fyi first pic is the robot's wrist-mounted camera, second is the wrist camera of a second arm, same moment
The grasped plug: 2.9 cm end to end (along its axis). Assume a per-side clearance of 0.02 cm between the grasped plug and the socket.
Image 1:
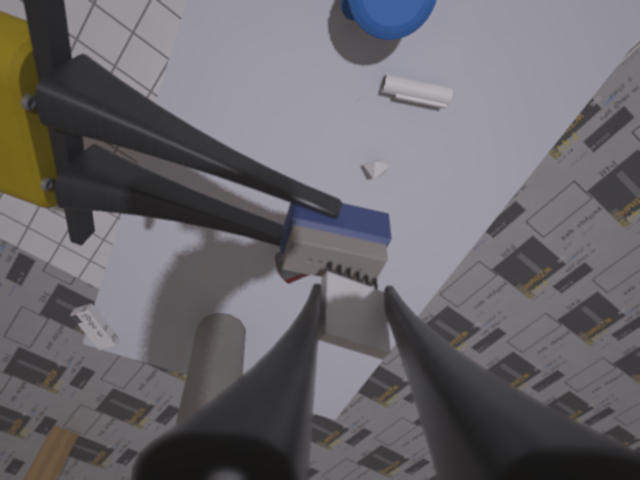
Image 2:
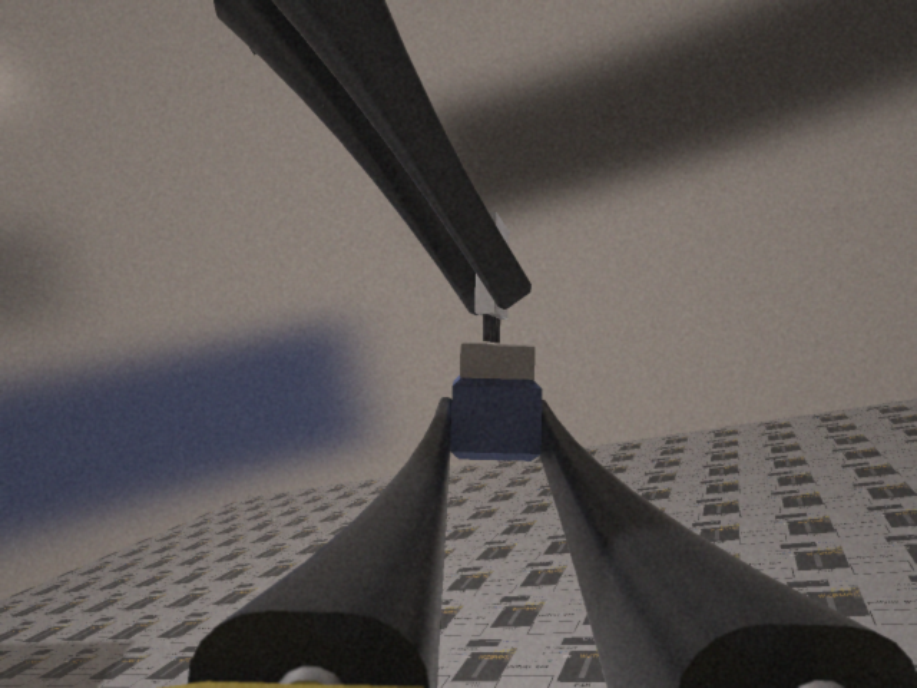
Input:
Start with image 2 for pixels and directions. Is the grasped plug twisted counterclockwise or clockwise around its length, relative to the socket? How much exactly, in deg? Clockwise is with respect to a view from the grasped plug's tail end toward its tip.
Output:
clockwise, 12 degrees

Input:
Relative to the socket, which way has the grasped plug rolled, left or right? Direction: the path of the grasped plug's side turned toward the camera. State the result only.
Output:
left
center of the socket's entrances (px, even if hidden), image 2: [493, 345]

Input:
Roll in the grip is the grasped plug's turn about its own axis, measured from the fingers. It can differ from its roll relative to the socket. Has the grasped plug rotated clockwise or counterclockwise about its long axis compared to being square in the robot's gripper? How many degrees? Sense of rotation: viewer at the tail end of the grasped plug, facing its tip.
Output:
clockwise, 27 degrees
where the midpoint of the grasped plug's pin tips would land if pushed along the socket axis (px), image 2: [491, 345]
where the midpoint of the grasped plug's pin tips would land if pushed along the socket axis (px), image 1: [353, 268]
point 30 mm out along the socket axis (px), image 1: [332, 342]

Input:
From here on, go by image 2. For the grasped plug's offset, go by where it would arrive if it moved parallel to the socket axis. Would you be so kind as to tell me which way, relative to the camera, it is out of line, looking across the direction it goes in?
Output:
Away from the camera

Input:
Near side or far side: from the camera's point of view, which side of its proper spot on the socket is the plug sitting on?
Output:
Far side
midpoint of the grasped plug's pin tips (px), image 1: [353, 271]
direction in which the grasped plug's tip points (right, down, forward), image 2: [-0.02, 1.00, -0.02]
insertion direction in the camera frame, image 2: [-0.02, 1.00, -0.02]
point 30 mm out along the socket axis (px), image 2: [496, 216]
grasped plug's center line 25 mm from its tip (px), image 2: [494, 239]
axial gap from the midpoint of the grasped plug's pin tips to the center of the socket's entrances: 0.9 mm

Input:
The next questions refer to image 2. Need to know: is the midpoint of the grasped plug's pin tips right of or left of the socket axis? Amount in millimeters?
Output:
left, 0.5 mm
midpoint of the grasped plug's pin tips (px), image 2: [491, 342]
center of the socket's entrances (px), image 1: [334, 265]
